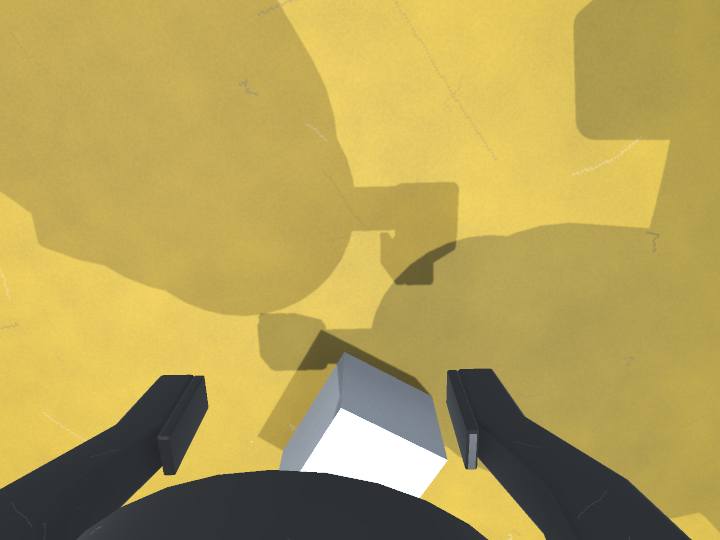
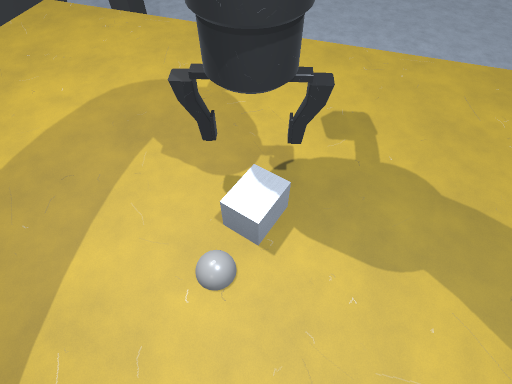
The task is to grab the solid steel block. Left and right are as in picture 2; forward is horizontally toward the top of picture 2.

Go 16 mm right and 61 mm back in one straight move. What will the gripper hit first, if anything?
Nothing
